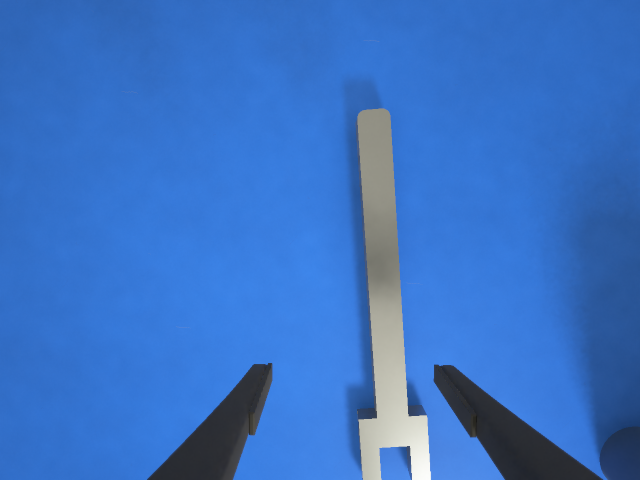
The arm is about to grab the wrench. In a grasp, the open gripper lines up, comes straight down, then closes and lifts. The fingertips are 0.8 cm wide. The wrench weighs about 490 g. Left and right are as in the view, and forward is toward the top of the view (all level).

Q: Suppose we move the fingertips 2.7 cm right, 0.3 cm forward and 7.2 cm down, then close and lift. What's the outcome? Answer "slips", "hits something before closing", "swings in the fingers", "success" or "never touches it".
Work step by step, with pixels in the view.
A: Open fingertips: (332, 315) and (439, 315)
Their height above the table: 0.7 cm
Way in: clear.
The fingers overlap it by 0.4 cm from their tips.
Width at the pads: 2.0 cm
Once gripped, the pads press on it about 5° from head-on.
Weight: about 490 g
Center of mass: (385, 319), 0.3 cm horizontally from the middle of where it's gripped
The pads can hold that.
Answer: success
